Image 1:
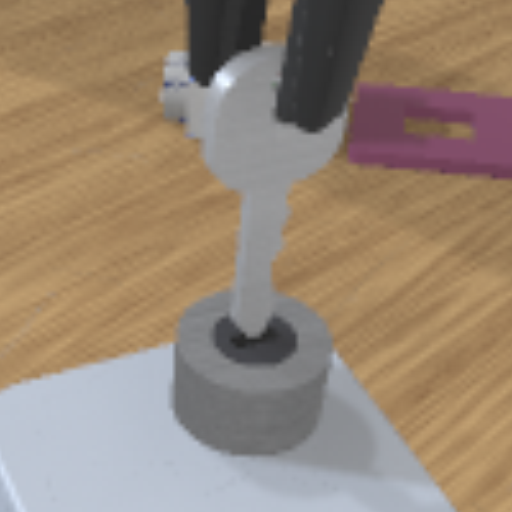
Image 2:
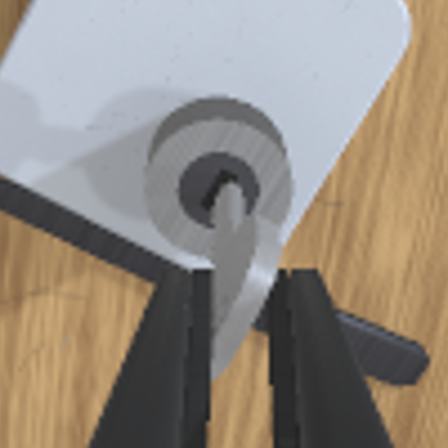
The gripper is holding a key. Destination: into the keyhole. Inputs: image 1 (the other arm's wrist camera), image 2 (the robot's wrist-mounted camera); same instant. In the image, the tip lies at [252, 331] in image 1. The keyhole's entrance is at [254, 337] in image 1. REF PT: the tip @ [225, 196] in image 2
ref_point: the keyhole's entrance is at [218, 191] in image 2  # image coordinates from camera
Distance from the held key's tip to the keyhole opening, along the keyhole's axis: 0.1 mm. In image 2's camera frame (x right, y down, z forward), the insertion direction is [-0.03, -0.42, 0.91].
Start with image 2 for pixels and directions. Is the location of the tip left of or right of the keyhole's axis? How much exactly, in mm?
1.0 mm right
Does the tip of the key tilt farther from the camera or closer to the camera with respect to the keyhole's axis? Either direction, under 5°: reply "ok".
ok
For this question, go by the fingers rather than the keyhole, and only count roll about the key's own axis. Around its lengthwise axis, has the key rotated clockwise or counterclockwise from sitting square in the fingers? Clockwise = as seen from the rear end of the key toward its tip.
Clockwise
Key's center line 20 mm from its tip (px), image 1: [265, 219]
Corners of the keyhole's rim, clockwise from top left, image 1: [228, 337], [272, 326], [280, 338], [236, 349]
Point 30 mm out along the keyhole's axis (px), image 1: [275, 164]
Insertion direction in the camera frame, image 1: [-0.04, 0.71, 0.70]
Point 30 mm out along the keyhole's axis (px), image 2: [222, 269]
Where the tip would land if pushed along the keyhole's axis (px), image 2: [225, 195]
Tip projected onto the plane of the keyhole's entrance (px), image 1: [251, 332]
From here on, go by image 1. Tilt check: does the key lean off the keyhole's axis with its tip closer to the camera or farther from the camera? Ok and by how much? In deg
0°
